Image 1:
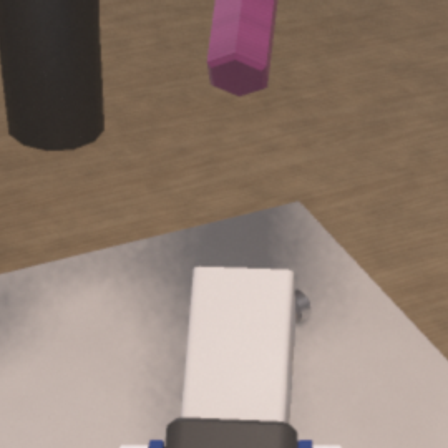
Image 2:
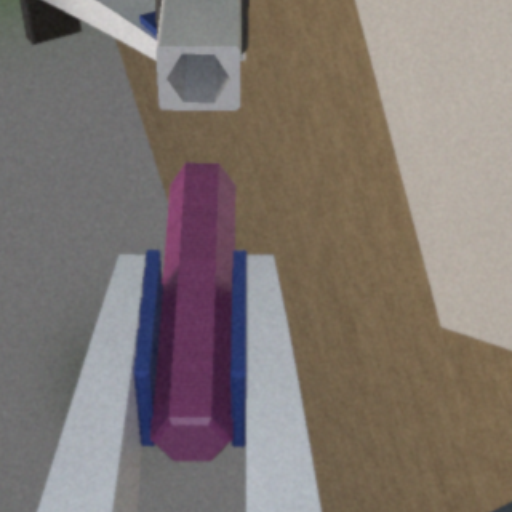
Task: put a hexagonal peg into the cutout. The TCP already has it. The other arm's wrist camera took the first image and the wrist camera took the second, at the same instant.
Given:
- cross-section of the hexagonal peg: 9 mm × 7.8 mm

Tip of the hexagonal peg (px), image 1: (237, 78)
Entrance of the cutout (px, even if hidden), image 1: (246, 293)
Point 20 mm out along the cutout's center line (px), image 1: (256, 151)
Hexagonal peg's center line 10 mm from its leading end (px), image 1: (245, 15)
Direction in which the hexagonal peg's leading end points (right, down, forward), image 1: [-0.10, 0.96, -0.27]
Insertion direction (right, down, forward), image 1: [-0.06, 0.96, -0.28]
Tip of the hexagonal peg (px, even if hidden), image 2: (203, 182)
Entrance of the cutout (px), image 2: (198, 78)
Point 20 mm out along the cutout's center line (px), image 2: (194, 151)
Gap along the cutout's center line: 32 mm
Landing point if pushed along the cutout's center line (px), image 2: (209, 59)
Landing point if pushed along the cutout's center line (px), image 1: (219, 299)
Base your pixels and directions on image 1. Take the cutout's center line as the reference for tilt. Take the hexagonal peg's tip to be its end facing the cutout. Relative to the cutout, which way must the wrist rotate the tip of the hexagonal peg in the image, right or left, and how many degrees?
Right, 2 degrees
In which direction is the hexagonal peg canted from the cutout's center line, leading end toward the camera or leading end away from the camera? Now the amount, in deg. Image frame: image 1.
0°
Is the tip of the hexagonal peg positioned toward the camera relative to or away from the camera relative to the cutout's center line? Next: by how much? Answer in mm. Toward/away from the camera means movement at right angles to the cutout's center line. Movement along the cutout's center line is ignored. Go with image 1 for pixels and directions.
Away, 2 mm
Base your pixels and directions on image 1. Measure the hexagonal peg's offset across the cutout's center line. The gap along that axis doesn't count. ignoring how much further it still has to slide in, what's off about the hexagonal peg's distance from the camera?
it's too far
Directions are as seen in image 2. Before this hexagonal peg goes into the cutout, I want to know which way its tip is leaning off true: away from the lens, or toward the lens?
Toward the lens
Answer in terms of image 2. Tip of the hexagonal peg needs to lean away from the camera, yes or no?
Yes
